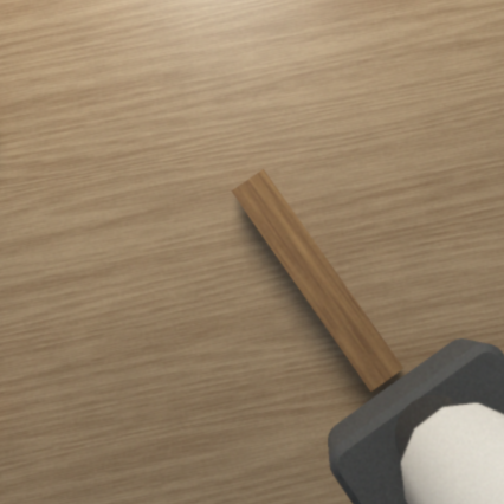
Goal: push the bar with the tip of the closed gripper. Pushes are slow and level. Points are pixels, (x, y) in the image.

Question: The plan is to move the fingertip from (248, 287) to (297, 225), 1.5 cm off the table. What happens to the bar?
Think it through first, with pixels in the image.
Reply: In the image, it goes mostly up.
The center of mass is at (316, 279).
The push's line passes left of the center of mass.
Pushing up, left of the center of mass, turns it clockwise.
Answer: It slides, and turns clockwise by about 20° (seen from above).
